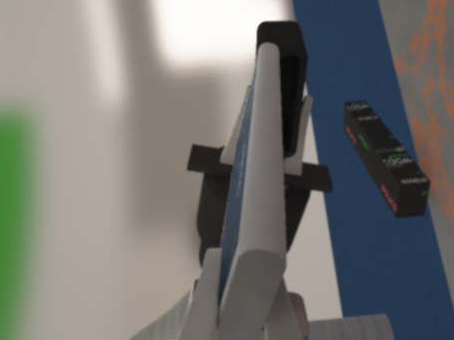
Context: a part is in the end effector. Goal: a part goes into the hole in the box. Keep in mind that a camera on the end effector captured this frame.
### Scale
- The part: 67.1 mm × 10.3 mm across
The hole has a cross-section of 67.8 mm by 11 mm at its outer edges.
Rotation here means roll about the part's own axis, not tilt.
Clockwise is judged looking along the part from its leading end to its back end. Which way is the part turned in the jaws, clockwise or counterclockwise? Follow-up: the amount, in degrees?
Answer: 10.8° counterclockwise
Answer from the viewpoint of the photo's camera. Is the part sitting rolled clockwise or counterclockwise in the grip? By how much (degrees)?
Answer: 10.8° clockwise
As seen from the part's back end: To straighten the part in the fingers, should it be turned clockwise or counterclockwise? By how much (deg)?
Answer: 10.8° counterclockwise
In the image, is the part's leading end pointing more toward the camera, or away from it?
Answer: away
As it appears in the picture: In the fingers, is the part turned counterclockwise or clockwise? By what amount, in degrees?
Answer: 10.8° clockwise
